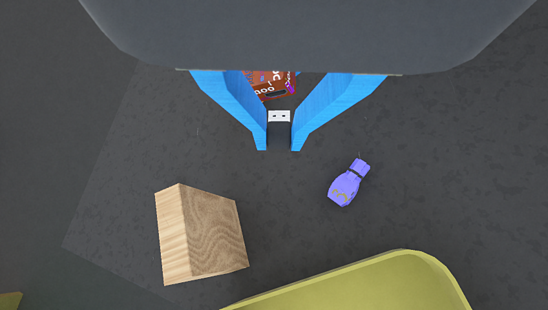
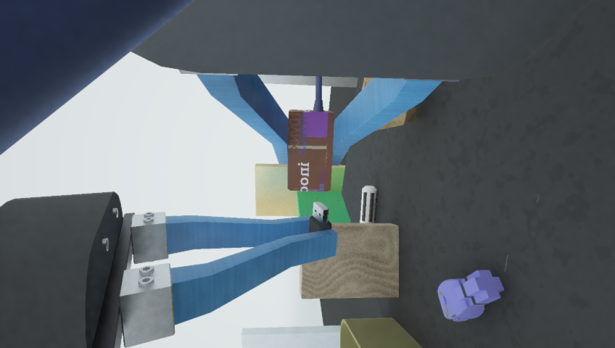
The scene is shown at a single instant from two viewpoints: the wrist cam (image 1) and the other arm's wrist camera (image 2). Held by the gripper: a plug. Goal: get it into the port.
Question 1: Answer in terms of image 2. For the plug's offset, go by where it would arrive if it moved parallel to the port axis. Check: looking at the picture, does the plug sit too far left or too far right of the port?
Too far right

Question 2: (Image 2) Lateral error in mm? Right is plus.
4.1 mm
